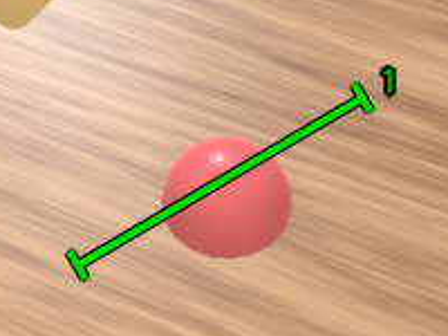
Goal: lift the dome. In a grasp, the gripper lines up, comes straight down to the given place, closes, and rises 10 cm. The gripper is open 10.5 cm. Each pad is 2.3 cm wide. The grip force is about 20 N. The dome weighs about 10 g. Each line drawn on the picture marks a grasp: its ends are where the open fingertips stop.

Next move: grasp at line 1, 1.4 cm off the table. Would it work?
No
